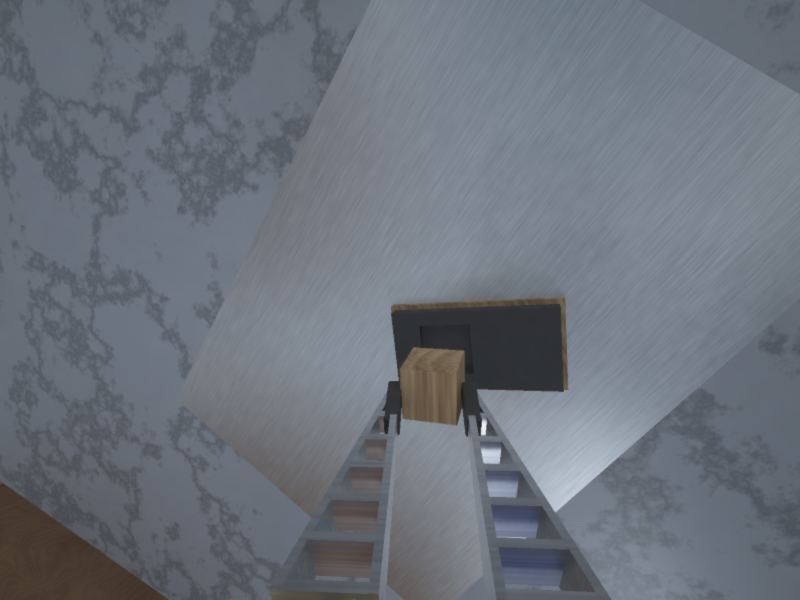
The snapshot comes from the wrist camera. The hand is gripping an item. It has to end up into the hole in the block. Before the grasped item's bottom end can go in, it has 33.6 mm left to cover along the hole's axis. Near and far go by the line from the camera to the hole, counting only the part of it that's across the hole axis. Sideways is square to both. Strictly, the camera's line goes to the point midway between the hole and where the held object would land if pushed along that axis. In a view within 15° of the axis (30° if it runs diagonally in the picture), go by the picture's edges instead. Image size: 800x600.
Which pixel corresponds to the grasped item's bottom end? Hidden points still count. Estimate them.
(439, 372)
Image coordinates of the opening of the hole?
(446, 349)
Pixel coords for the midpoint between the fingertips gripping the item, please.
(431, 389)
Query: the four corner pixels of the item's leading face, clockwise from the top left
(413, 347), (464, 350), (464, 396), (416, 392)
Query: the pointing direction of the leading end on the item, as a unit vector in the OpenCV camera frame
[0.29, -0.29, 0.91]
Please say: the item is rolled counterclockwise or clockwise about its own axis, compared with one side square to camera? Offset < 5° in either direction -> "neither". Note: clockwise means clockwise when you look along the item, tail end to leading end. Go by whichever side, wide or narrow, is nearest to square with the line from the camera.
Counterclockwise
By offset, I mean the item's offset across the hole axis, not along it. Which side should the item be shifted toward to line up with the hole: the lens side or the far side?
the far side
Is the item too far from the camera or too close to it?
Too close to the camera, by 3 mm.
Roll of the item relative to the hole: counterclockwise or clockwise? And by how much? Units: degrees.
Clockwise, 5°
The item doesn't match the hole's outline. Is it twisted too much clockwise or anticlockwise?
clockwise
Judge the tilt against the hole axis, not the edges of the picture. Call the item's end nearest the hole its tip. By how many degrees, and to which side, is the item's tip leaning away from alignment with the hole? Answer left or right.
3 degrees, left
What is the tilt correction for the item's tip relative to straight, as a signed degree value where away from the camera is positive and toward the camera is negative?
+4°
